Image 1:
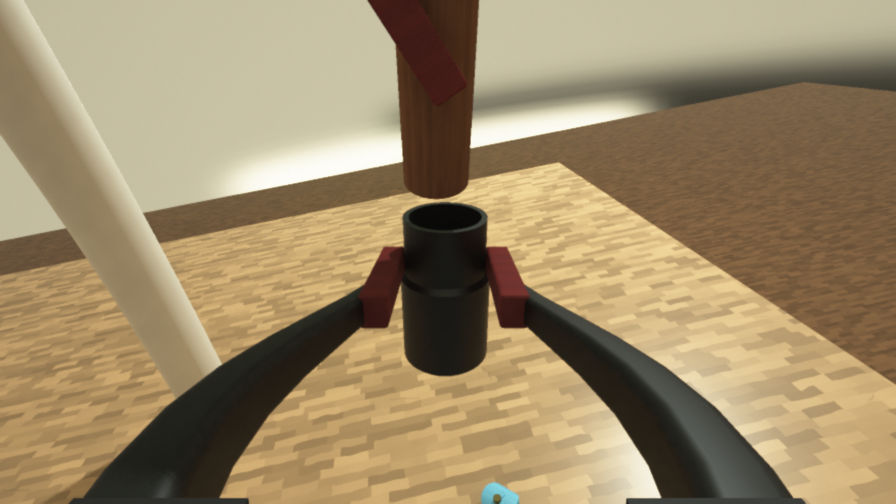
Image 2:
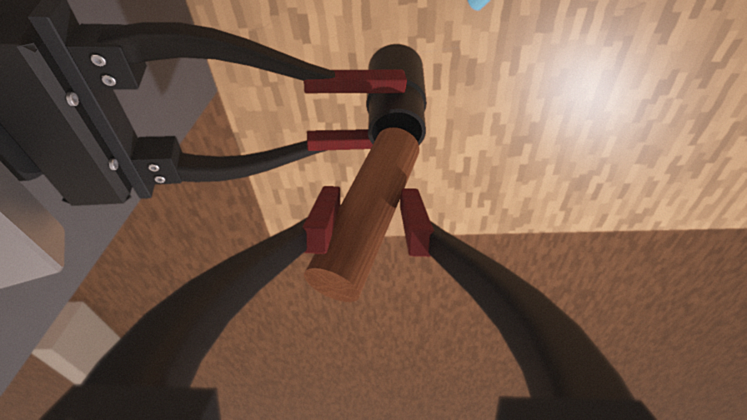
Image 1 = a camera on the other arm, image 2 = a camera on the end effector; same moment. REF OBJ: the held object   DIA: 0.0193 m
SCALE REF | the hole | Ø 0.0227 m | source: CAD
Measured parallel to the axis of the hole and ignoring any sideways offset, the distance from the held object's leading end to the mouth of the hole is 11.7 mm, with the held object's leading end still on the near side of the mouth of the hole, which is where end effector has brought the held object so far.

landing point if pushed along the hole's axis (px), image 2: (397, 128)
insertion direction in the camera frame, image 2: [0.02, -0.79, 0.61]
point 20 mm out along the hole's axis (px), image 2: (397, 164)
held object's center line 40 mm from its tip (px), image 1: (436, 38)
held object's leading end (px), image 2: (397, 146)
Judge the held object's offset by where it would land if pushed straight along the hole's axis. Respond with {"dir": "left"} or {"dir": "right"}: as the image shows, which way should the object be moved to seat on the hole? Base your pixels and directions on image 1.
{"dir": "right"}
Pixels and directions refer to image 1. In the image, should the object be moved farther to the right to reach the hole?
Yes
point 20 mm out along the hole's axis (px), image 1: (444, 151)
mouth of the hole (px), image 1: (445, 216)
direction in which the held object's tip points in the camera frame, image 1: [-0.02, 0.71, 0.70]
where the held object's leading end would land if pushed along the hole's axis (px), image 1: (436, 216)
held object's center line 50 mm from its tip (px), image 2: (354, 237)
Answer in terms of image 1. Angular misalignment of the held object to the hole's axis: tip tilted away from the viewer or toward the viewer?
away
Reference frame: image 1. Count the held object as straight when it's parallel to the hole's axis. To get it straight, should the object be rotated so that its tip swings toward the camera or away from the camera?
Toward the camera
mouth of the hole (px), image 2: (396, 132)
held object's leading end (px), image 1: (436, 179)
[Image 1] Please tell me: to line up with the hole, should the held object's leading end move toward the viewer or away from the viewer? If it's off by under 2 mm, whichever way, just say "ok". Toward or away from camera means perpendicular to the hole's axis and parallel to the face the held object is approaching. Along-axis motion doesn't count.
ok
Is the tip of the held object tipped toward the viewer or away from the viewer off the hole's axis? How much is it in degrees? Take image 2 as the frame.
away, 2°
